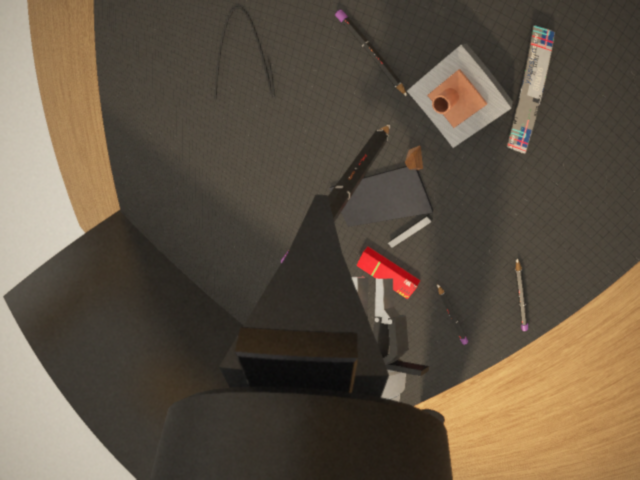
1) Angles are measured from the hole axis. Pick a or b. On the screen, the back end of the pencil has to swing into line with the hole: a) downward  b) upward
b
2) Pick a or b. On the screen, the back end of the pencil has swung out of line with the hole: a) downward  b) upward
a
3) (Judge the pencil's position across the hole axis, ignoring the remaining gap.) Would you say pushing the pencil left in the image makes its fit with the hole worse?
Yes
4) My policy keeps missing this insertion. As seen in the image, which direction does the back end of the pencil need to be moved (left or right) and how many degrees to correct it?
Left, 5 degrees
